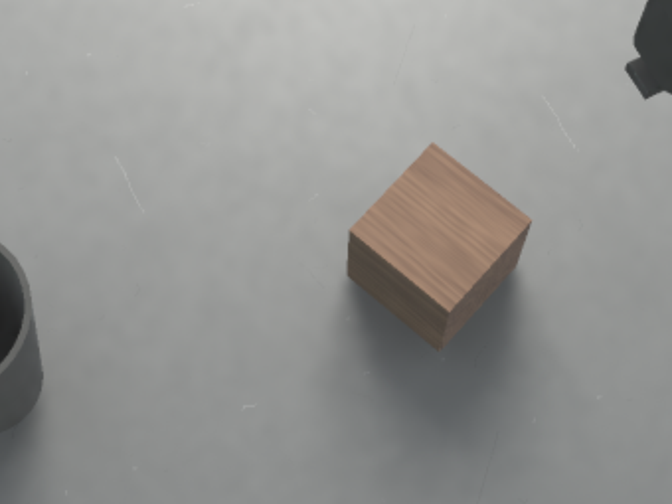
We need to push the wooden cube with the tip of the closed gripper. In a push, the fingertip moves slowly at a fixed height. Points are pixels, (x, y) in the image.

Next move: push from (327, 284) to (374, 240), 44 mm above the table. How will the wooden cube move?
It slides, and turns clockwise by about 15° (seen from above).
